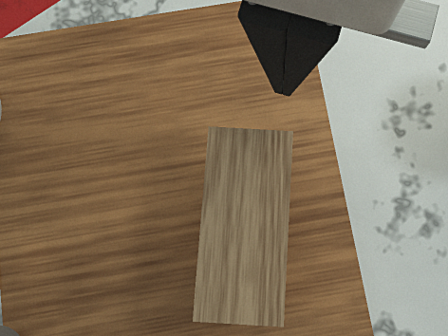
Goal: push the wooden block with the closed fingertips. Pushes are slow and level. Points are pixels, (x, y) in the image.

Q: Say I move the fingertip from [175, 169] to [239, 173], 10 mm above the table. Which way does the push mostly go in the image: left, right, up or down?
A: right

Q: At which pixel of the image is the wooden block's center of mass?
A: [246, 228]

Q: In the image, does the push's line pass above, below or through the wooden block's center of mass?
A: Above it

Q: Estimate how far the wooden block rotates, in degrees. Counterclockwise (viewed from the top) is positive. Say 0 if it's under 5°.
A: -26
